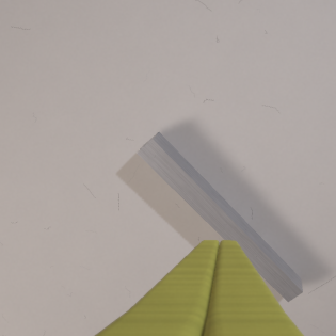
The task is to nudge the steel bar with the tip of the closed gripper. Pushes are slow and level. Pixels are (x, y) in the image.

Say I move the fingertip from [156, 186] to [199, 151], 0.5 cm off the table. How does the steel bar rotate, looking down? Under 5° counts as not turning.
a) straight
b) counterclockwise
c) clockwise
c

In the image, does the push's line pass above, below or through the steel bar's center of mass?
Above it

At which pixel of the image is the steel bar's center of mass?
[227, 222]

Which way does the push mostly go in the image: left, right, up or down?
right
